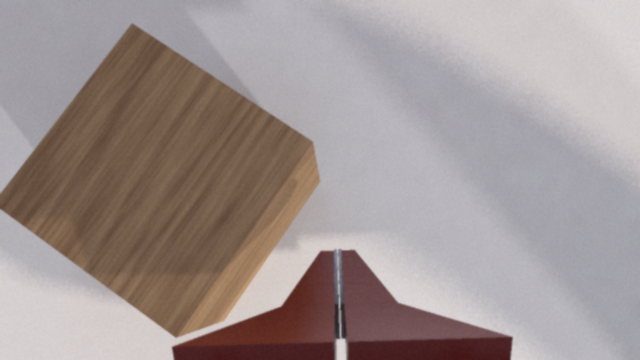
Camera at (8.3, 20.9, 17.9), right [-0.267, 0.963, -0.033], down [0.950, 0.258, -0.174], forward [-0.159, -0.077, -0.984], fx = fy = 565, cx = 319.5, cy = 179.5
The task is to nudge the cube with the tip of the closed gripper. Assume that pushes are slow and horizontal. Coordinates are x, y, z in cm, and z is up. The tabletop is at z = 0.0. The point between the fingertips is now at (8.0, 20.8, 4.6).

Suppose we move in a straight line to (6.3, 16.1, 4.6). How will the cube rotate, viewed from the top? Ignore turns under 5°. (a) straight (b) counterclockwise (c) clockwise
b
